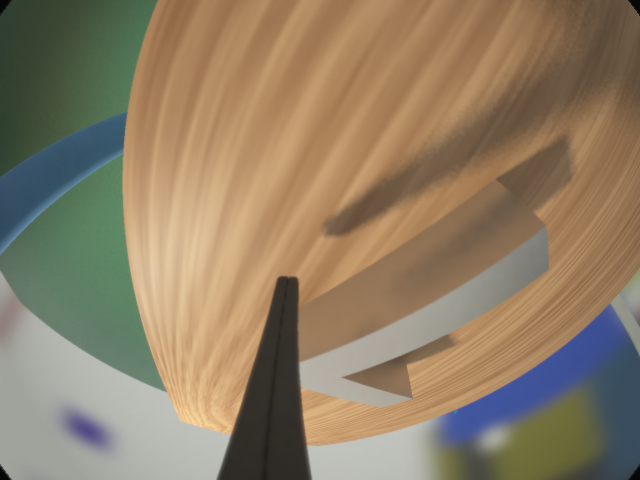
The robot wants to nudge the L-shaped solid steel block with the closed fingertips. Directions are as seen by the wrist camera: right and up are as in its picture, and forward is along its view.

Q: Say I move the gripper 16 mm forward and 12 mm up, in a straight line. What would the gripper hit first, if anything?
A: The table

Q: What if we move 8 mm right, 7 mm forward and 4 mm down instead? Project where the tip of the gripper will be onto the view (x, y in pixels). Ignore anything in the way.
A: (311, 287)

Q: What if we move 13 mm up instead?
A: (288, 245)

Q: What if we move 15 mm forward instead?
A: (293, 275)

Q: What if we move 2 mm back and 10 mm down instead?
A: (288, 308)
